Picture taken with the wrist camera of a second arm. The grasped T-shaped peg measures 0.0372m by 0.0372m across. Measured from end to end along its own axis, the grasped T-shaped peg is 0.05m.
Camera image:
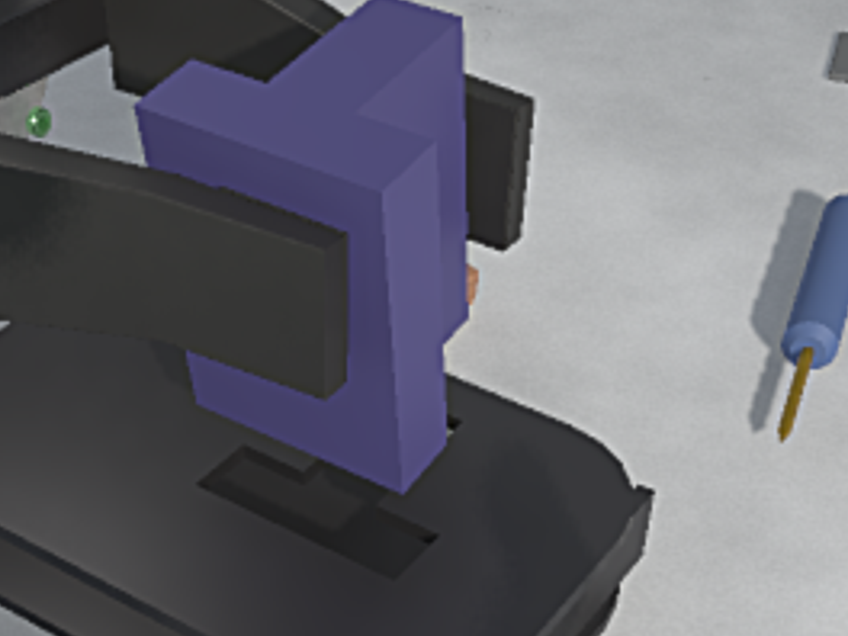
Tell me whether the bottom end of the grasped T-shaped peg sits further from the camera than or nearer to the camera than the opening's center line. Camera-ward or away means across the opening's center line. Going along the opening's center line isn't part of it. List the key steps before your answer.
Leading end at (367, 373), opening at (363, 465)
Gap along the axis ≈ 14.4 mm
Pushed straight in, it lands at (367, 447)
Its miss has a component of 18.1 px further from the camera
Scale that way ≈ 4.04 px/mm
Offset = 18.1 / 4.04 = 4.5 mm
Final answer: further

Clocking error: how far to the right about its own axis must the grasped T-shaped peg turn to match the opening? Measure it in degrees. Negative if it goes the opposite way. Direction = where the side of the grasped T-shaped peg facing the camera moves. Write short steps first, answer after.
Across its leading end, its midline runs from (269, 333) to (471, 415)
Matched to the opening, that would run from (270, 332) to (470, 417)
So it's rolled about 1° to the right
Final answer: -1

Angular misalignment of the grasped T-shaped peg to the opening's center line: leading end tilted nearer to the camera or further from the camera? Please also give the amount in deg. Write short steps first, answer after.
If it were straight, the grasped T-shaped peg would be seen about 54° from end-on
It's seen about 49° from end-on
Its upper end leans 54 - 49 = 5° nearer to the camera, so its leading end points further from the camera
Final answer: further, 5 degrees

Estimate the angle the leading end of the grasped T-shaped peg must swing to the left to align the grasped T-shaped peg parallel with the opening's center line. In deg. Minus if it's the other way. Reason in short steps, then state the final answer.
Leading end at (367, 373)
30 mm back along its center line: (352, 206)
If it were straight, that would be at (366, 195)
The difference has a component of 14.6 px to the left
At about 7.29 px/mm, that's 14.6 / 7.29 = 2.0 mm
Its upper end leans asin(2.0 / 30) = 4° that way, so its leading end points to the right
Final answer: 4

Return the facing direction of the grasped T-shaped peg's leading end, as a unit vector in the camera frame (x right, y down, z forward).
[0.04, 0.61, 0.79]

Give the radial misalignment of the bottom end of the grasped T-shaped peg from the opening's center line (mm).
4.5 mm
